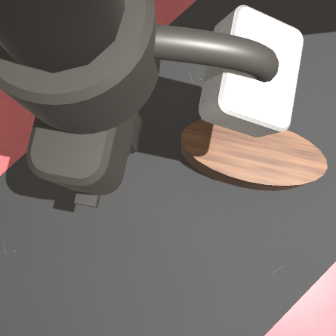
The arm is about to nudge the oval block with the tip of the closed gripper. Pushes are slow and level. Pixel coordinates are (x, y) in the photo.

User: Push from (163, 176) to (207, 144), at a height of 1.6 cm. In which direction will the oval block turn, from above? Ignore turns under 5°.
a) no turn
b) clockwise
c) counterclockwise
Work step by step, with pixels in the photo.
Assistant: In the photo, it goes mostly right.
The center of mass is at (249, 155).
The push's line passes above the center of mass.
Pushing right, above the center of mass, turns it clockwise.
Answer: b
